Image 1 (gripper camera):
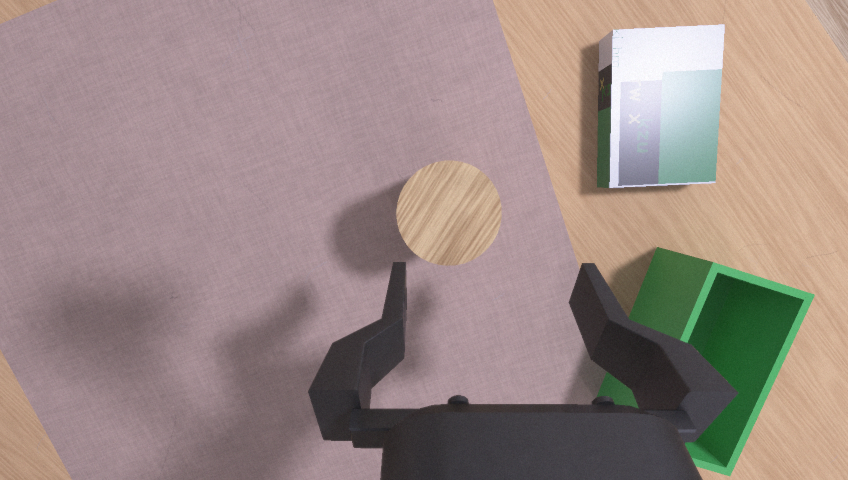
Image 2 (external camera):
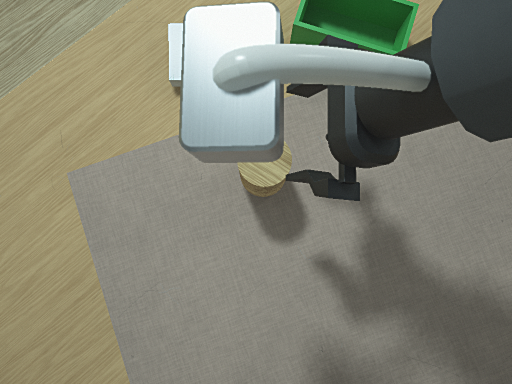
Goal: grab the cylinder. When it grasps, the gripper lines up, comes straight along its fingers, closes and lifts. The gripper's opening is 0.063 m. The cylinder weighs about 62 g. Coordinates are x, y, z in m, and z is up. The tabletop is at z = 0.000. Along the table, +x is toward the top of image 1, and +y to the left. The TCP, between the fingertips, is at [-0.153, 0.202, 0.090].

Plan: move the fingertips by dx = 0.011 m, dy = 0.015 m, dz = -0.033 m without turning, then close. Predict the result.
It's held firmly, and lifts cleanly.

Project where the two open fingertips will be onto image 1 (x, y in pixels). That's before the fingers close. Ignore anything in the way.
[376, 241] and [516, 241]
